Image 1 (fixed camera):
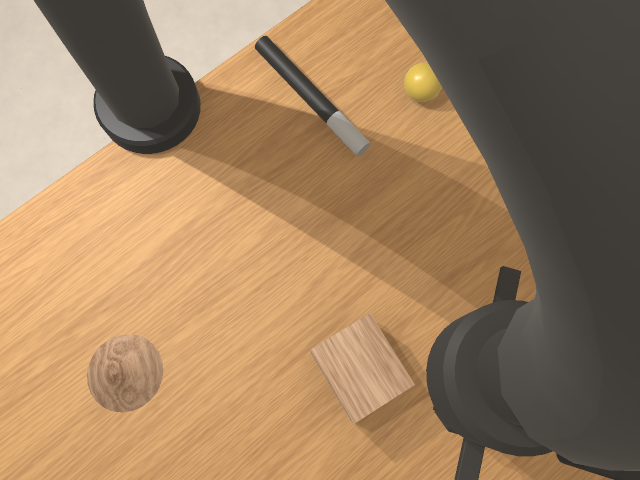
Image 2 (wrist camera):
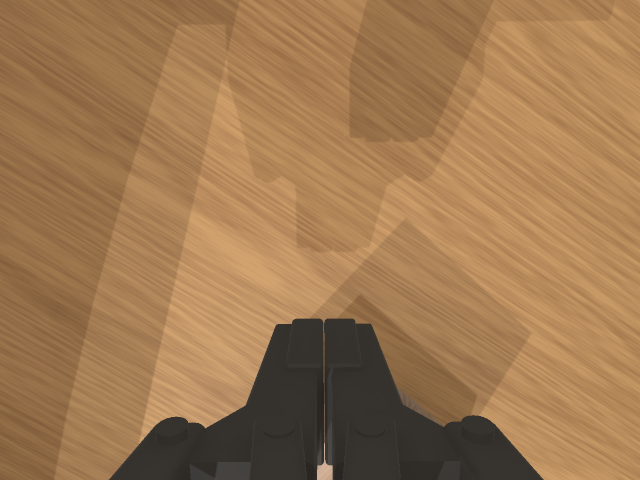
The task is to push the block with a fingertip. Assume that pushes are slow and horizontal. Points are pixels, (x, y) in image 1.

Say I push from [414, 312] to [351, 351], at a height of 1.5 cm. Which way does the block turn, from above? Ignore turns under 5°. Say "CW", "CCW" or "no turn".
CCW
